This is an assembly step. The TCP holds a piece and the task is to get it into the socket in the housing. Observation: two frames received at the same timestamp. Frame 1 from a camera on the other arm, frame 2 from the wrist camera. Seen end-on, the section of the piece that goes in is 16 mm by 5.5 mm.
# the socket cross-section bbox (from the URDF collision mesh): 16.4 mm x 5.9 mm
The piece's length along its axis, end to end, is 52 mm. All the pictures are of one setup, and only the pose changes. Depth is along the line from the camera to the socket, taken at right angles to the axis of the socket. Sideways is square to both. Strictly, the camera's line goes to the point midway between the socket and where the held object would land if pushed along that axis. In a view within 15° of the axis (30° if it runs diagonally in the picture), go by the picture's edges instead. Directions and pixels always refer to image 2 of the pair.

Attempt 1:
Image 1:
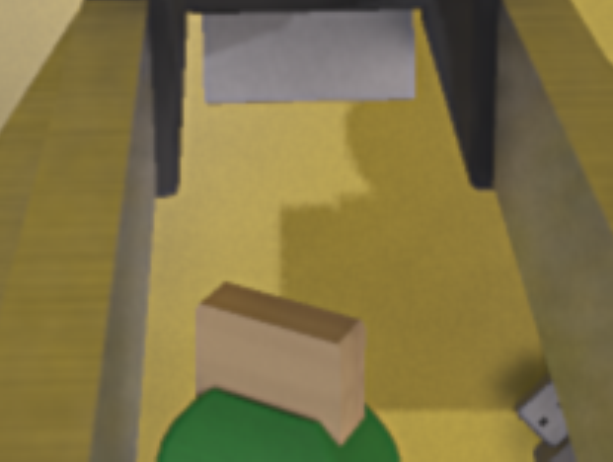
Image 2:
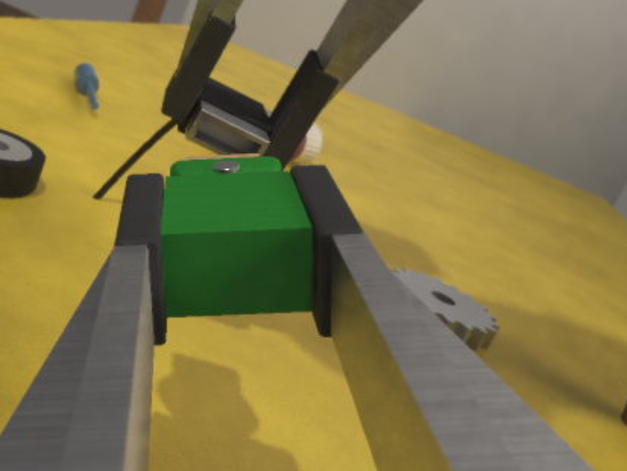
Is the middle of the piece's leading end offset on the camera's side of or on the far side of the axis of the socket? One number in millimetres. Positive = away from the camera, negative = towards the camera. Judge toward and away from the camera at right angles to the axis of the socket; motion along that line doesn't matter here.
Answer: -2.0

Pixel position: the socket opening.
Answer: (227, 141)

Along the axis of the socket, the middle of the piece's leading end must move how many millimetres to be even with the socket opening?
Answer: 23.0 mm

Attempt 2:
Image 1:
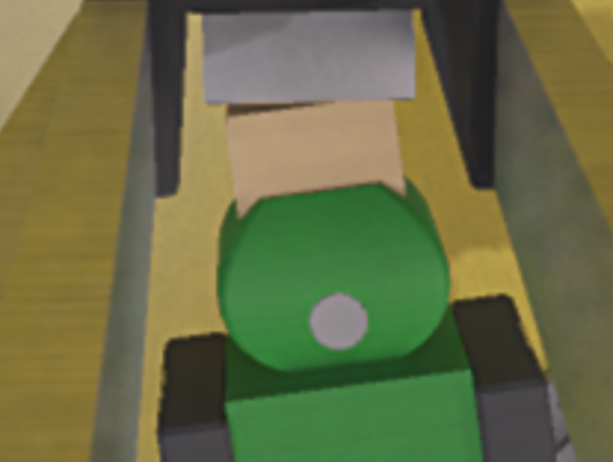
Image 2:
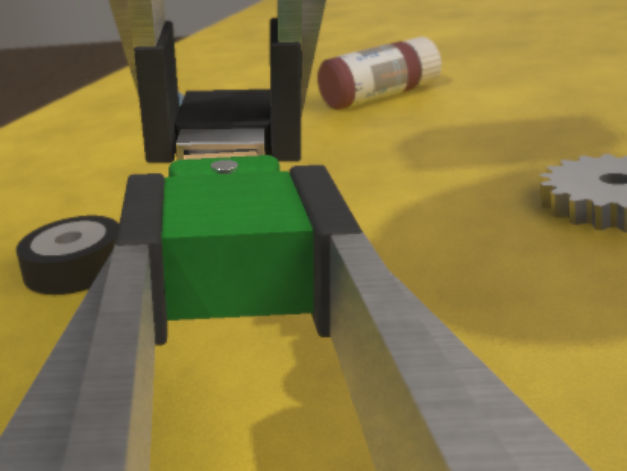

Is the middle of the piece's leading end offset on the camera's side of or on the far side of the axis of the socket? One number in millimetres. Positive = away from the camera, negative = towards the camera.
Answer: 0.1

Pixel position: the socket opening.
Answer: (220, 161)

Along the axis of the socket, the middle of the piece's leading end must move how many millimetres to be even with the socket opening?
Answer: 1.2 mm

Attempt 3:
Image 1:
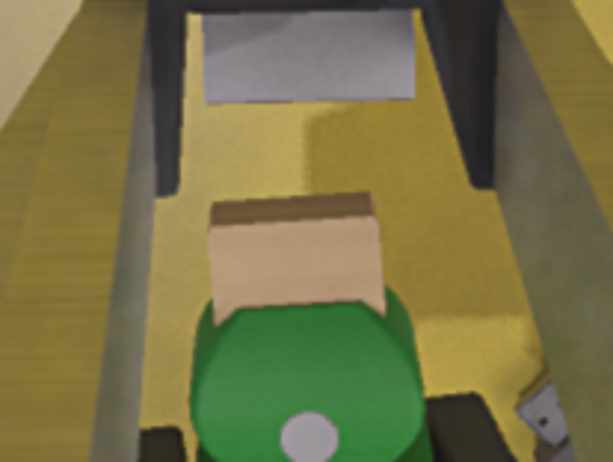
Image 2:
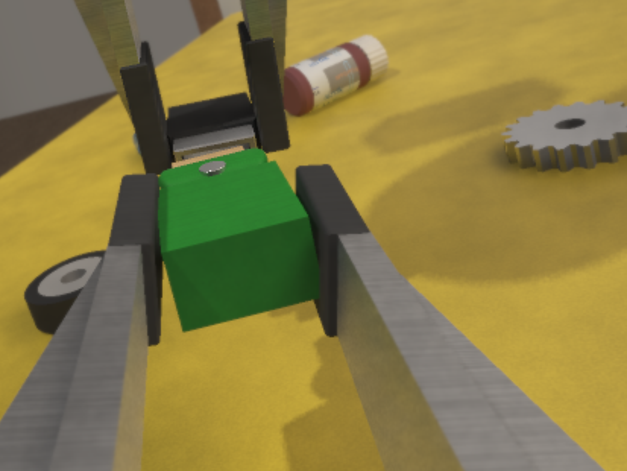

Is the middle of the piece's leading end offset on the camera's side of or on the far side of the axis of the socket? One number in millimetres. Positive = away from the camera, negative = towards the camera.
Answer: -3.0

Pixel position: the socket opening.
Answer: (217, 160)

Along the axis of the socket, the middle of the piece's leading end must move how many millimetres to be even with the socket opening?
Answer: 10.9 mm

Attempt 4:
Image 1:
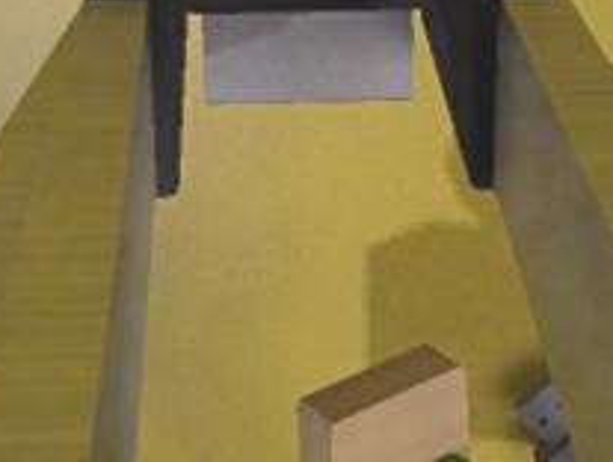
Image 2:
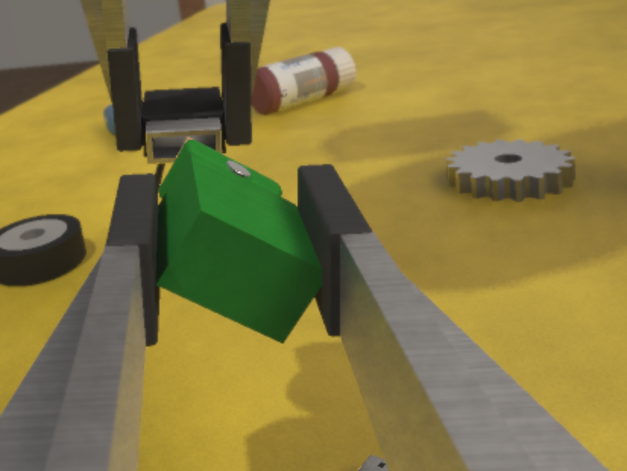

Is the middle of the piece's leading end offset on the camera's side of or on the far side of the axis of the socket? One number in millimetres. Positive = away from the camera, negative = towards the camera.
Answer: -5.3

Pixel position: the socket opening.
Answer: (184, 146)

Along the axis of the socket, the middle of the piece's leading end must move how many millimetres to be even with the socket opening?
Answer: 27.3 mm

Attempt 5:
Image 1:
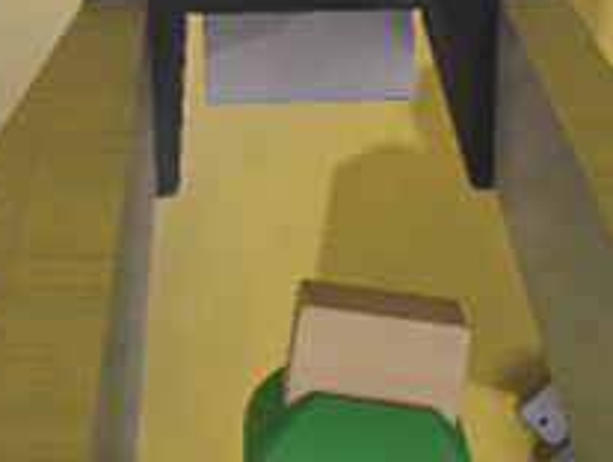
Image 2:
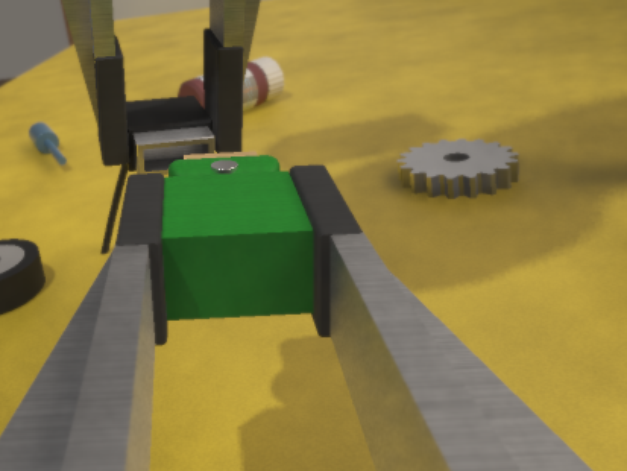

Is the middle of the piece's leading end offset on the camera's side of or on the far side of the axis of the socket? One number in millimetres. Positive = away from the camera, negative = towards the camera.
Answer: -1.0

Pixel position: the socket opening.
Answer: (176, 157)

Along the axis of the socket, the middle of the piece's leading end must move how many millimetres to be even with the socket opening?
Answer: 19.9 mm

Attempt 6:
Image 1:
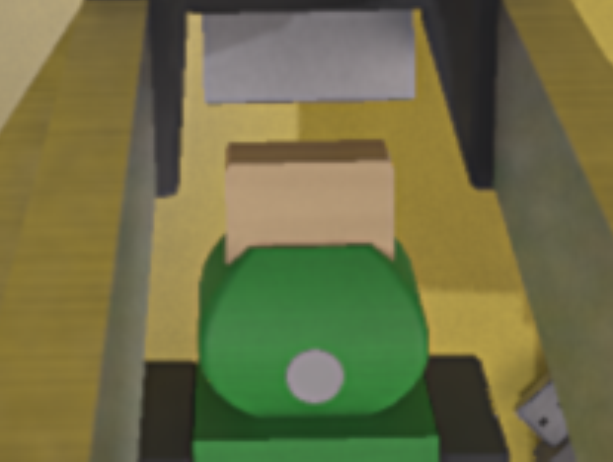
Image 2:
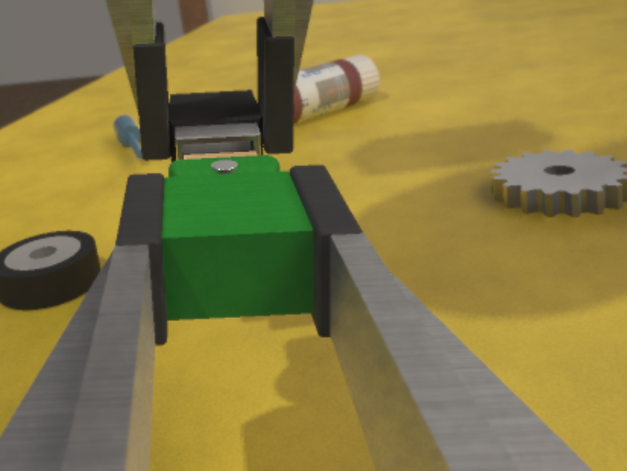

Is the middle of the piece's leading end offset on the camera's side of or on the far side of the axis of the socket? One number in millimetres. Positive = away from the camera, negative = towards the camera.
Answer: 0.0

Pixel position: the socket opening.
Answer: (218, 154)

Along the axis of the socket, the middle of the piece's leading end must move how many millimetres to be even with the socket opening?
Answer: 6.6 mm
